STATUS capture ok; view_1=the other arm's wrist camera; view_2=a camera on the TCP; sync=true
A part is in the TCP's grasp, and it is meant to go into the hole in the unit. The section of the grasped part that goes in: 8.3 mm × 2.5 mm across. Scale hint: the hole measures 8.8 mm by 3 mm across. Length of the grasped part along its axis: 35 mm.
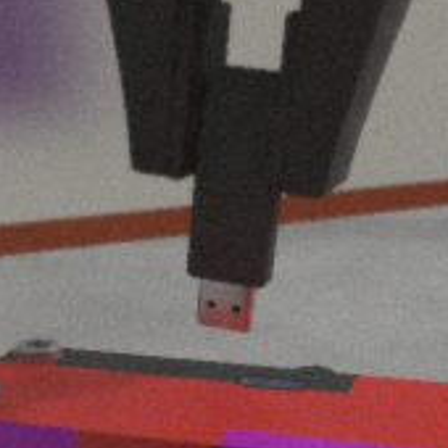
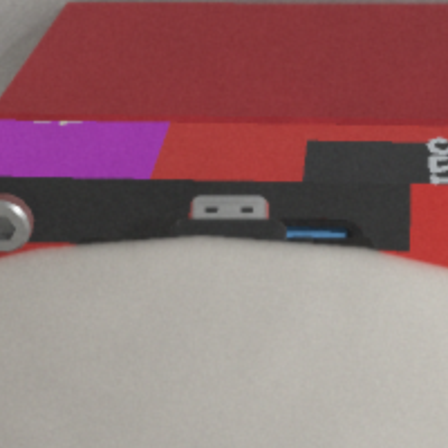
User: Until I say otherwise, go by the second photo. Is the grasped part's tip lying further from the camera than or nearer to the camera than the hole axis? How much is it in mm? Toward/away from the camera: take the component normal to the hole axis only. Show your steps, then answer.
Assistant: The second photo: tip at (229, 205), hole at (315, 238)
The first photo: tip at (224, 327), hole at (272, 383)
Let g be the gap along the axis, d the offset away from the second photo's camera, and s the offset to the right in the second photo
s ≈ -9.8 mm
In the second photo it looks -2.6 mm out along the axis: 0.5 g + 0.86 d + 0.06 s = -2.6
In the first photo it looks 7.7 mm out along the axis: 0.95 g - 0.29 d - 0.12 s = 7.7
Solving: g = 5.2 mm, d = -5.4 mm
So: Nearer, 5.4 mm
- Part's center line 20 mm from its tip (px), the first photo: (238, 184)
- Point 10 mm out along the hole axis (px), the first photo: (274, 310)
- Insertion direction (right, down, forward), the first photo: [0.01, 0.93, 0.37]
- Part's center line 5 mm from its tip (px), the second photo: (228, 229)
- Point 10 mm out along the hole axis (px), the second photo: (311, 287)
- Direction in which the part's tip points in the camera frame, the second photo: [0.00, -0.35, 0.94]
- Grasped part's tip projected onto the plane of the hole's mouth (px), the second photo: (234, 182)
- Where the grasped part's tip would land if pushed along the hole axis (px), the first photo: (223, 362)
